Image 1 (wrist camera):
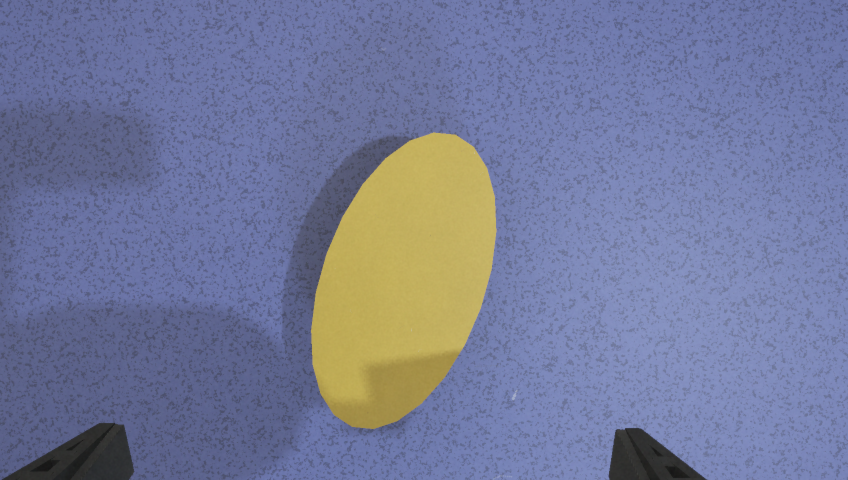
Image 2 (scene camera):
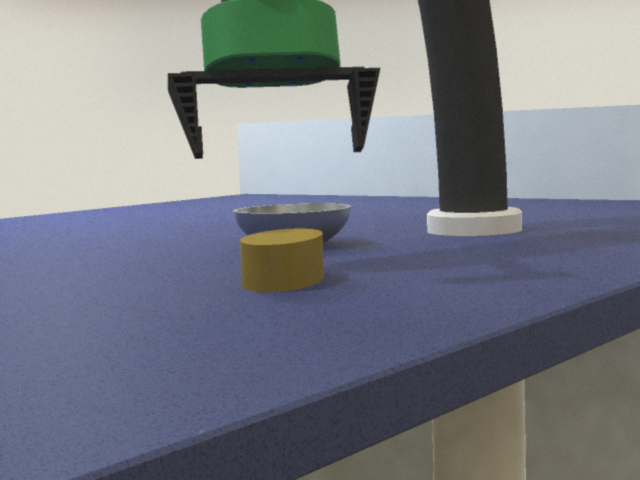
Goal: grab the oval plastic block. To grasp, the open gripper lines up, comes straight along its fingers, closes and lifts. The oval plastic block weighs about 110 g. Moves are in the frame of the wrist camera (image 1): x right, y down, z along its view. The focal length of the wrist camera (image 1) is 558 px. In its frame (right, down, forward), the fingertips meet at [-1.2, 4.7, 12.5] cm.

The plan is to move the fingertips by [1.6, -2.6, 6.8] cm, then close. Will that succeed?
Yes.
